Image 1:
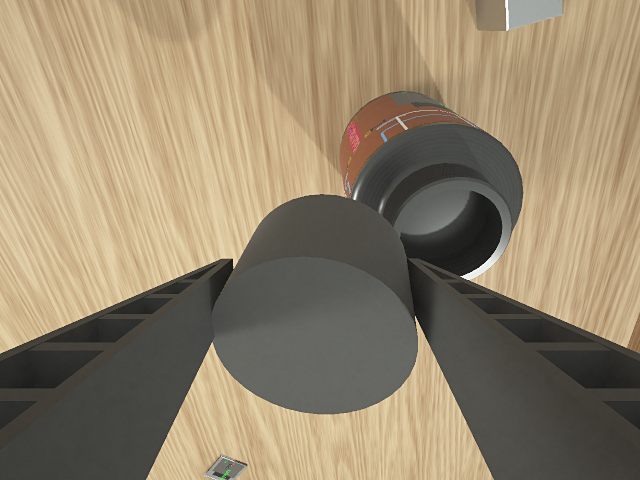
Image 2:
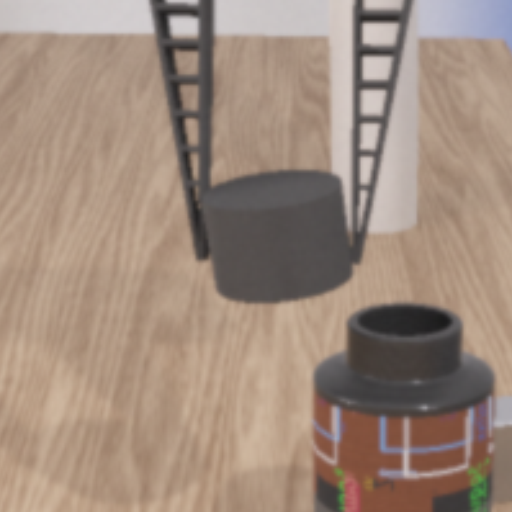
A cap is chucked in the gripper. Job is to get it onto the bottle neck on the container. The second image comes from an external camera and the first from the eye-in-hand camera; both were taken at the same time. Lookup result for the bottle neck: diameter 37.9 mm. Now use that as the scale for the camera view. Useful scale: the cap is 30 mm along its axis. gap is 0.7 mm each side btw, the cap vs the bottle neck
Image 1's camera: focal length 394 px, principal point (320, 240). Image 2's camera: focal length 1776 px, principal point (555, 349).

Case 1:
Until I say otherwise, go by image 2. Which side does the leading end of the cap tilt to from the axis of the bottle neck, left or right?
right

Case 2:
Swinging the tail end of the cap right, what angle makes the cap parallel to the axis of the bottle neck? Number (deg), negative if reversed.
6.6

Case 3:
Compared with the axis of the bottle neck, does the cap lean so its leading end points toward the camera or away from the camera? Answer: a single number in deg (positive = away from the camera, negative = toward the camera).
0.5
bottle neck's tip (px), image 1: (450, 236)
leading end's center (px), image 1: (326, 267)
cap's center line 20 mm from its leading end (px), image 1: (317, 313)
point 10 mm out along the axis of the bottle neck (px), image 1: (460, 253)
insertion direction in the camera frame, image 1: [0.00, -0.47, 0.88]
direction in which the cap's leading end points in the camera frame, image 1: [0.11, -0.48, 0.87]
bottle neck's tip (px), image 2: (404, 320)
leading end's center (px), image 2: (285, 280)
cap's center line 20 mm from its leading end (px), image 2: (276, 220)
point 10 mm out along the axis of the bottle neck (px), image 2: (405, 291)
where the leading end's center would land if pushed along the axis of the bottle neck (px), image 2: (285, 320)
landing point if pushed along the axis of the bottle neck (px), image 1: (325, 243)

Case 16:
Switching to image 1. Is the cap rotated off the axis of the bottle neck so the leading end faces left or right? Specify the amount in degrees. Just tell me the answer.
6.5° right

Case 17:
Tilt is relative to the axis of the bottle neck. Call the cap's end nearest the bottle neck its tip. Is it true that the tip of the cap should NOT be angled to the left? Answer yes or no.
no
